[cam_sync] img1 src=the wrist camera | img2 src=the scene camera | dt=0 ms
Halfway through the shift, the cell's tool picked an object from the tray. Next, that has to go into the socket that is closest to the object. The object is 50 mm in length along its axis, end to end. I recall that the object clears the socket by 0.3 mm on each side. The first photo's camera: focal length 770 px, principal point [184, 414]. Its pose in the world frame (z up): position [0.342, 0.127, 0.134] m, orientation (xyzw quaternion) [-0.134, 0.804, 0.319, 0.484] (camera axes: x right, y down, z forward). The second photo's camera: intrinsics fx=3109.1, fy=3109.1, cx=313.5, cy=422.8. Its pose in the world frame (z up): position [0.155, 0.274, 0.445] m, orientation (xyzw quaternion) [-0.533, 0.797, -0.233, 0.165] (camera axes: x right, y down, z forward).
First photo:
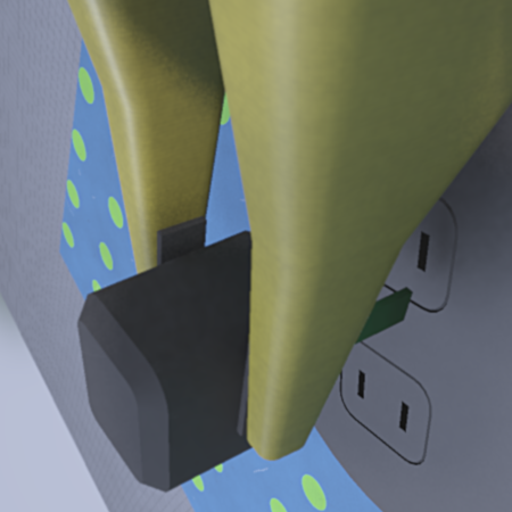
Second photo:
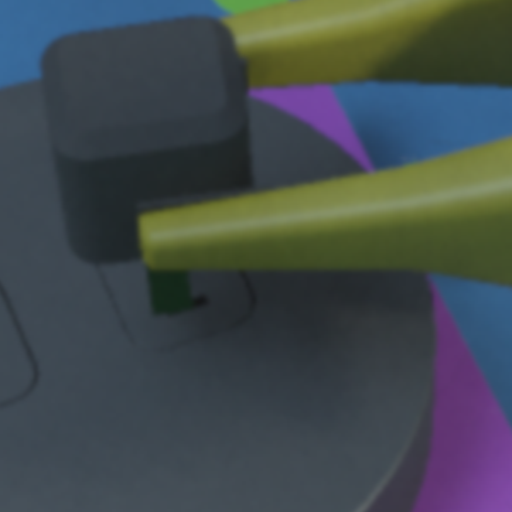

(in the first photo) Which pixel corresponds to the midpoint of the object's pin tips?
[381, 279]
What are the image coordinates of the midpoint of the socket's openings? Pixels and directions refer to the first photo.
[396, 237]
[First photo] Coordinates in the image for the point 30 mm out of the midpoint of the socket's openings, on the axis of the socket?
[250, 296]
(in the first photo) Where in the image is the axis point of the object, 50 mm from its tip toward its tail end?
[113, 403]
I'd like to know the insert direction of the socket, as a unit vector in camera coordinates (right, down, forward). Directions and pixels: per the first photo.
[0.86, -0.38, 0.33]
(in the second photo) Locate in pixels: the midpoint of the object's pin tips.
[166, 276]
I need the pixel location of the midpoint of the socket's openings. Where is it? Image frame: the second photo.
[172, 274]
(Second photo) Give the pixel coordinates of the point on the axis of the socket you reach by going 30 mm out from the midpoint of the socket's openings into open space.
[162, 157]
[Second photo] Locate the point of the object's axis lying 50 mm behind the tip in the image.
[141, 75]
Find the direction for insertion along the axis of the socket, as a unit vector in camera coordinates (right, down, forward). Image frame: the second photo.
[0.01, 0.55, 0.84]
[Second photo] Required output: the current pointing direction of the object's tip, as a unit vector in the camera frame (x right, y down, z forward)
[0.03, 0.52, 0.85]
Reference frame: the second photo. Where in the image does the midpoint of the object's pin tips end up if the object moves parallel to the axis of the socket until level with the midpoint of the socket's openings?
[169, 307]
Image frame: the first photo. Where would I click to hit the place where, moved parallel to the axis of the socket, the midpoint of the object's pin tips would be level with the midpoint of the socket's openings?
[418, 264]
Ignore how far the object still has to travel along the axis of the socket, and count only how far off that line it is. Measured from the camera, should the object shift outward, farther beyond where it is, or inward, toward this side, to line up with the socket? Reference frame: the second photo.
Outward
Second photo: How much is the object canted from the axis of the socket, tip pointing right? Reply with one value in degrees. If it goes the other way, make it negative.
1
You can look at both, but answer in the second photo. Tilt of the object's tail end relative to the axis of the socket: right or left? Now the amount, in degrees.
Left, 1°
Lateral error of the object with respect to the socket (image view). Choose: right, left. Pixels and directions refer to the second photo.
Left
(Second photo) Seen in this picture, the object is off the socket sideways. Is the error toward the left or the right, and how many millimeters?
Toward the left, 1 mm
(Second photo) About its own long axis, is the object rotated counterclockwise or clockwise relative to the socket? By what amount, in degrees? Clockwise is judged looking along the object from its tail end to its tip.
Clockwise, 13°
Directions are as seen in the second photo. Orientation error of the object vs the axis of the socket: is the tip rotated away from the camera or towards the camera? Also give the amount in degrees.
Away, 1°
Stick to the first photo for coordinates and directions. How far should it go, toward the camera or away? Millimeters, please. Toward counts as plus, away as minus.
-3 mm
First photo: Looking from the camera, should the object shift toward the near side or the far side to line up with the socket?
Far side
